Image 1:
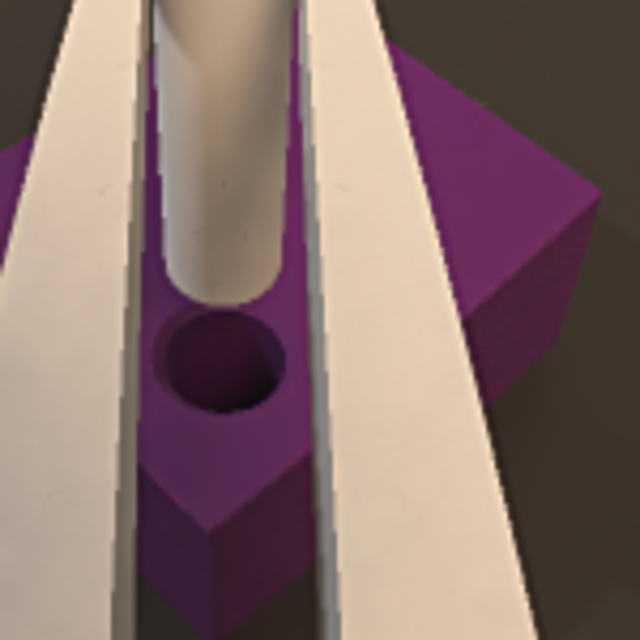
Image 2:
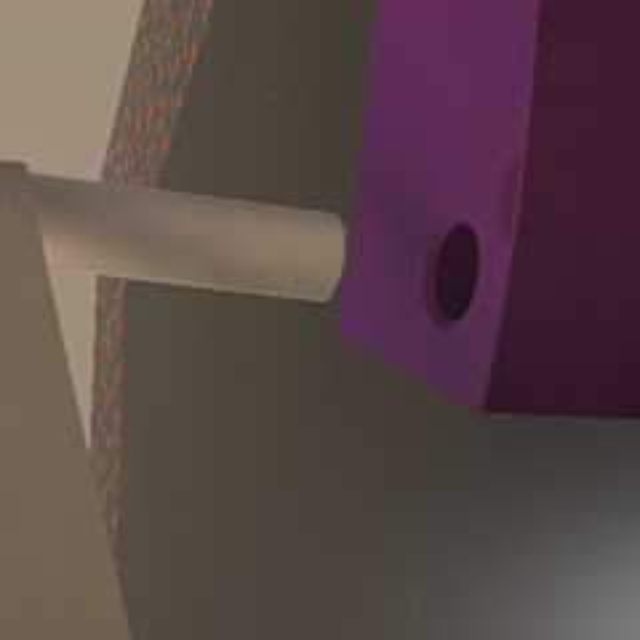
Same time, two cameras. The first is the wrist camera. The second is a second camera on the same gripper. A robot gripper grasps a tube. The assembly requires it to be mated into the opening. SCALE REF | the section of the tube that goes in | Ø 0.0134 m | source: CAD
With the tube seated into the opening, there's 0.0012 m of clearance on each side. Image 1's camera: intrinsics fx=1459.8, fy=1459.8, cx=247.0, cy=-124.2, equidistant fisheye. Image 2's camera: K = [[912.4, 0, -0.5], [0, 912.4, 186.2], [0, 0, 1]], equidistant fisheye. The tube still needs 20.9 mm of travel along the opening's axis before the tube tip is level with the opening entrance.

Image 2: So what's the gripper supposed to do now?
It's lined up and straight, so push it straight in.
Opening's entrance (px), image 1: (224, 355)
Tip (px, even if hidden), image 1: (223, 263)
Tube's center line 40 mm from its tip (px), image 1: (223, 22)
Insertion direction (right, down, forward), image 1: [-0.01, 0.77, 0.63]
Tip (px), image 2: (333, 258)
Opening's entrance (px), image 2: (449, 270)
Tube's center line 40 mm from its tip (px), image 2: (76, 225)
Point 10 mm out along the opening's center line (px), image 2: (395, 263)
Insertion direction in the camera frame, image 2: [0.99, 0.13, 0.01]
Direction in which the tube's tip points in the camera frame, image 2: [0.99, 0.13, 0.01]
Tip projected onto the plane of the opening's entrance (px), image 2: (449, 272)
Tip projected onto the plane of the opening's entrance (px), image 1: (223, 357)
